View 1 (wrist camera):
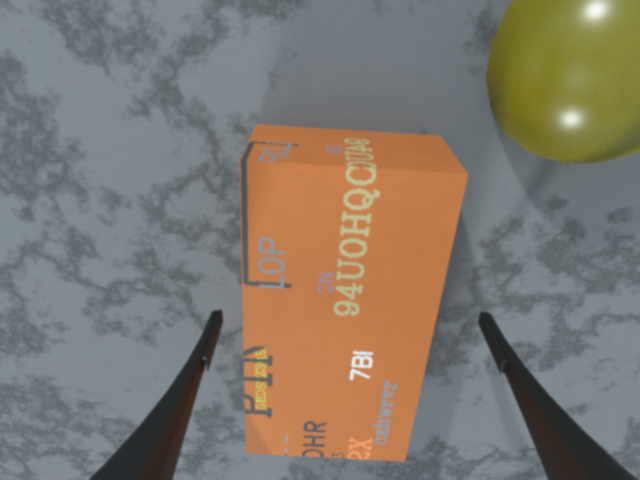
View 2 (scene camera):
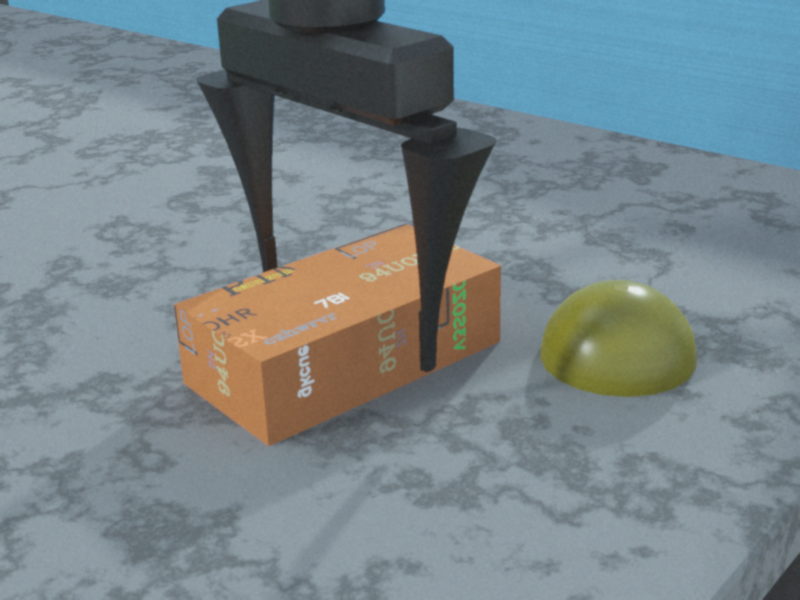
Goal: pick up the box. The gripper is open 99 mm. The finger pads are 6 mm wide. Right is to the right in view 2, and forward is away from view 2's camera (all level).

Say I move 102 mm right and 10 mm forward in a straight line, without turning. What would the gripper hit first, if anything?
The box
